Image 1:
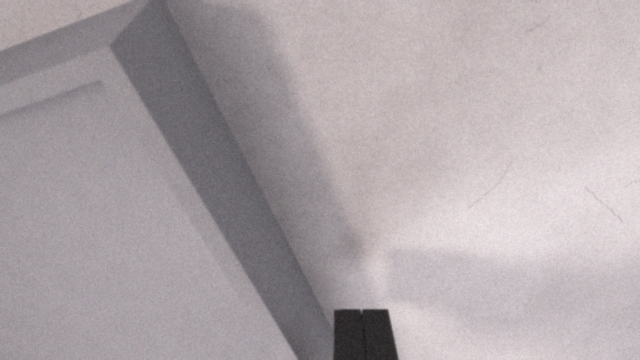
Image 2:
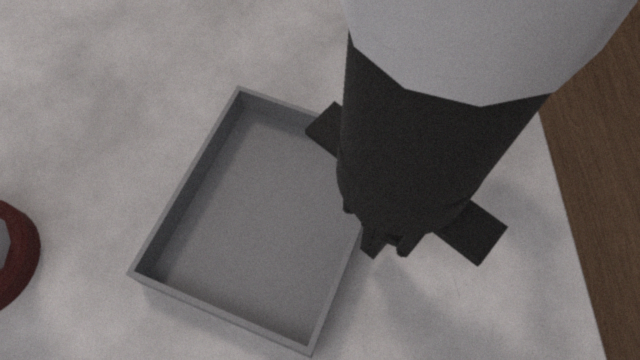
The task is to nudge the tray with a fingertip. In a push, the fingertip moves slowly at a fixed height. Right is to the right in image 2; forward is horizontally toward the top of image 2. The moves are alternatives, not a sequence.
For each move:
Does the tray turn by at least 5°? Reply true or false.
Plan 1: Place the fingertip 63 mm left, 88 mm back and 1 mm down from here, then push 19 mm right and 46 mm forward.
true
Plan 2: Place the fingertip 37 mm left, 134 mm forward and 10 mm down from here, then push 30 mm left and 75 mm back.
false
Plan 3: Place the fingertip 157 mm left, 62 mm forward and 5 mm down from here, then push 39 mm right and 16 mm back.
false
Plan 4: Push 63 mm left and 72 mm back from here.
true
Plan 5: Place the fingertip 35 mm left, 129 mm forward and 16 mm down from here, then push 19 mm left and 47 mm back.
false
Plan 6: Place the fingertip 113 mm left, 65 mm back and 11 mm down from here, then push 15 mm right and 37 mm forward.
false
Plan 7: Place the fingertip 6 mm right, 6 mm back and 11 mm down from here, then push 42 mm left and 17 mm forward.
false
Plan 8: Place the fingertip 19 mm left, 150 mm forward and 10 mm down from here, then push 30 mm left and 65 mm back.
false
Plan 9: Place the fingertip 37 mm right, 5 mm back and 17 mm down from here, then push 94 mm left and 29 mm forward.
false
